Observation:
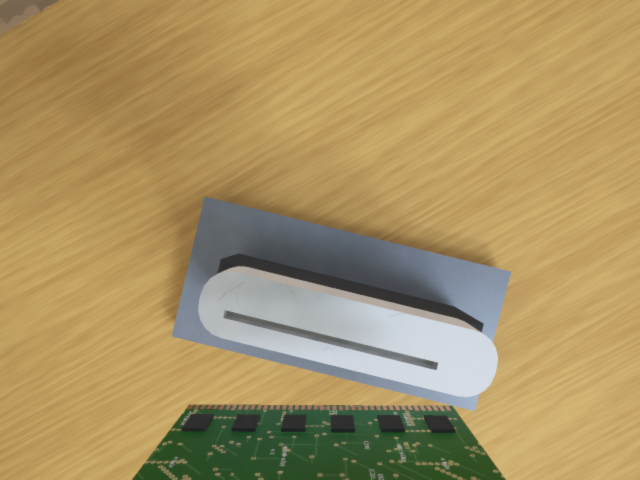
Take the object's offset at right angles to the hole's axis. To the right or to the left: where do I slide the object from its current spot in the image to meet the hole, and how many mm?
To the right, 4 mm
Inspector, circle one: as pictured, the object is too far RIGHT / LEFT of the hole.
Left
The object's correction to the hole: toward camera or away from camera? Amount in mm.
Toward camera, 14 mm.
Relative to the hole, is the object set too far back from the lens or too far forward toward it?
Too far back from the lens, 14 mm.
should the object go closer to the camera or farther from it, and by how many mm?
closer to the camera, 14 mm
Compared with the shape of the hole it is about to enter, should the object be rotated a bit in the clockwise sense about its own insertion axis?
Yes
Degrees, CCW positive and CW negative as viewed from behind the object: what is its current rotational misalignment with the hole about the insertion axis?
14°
